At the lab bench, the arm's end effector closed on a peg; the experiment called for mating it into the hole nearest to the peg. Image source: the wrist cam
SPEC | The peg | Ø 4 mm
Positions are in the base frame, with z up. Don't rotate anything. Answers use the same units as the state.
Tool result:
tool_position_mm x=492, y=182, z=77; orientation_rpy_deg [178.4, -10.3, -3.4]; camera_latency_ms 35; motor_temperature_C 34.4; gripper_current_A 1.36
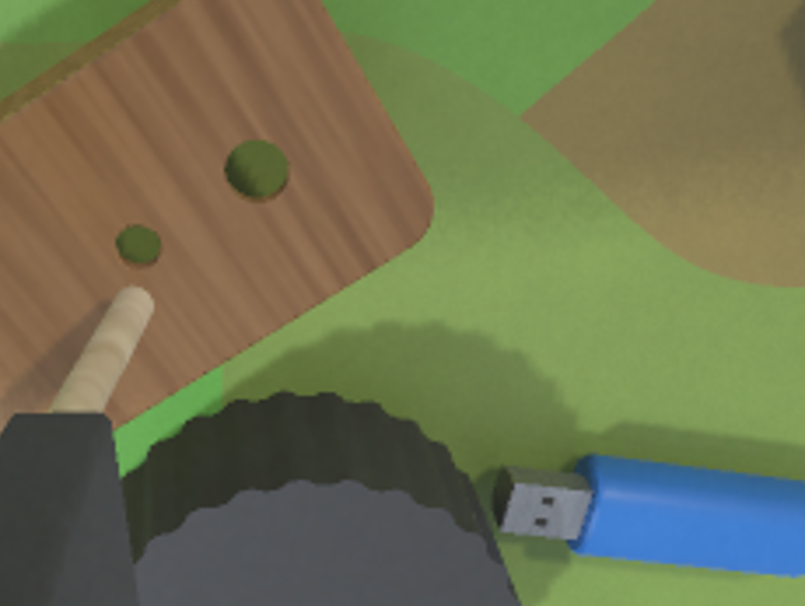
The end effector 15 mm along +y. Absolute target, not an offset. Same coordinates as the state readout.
x=492, y=197, z=77
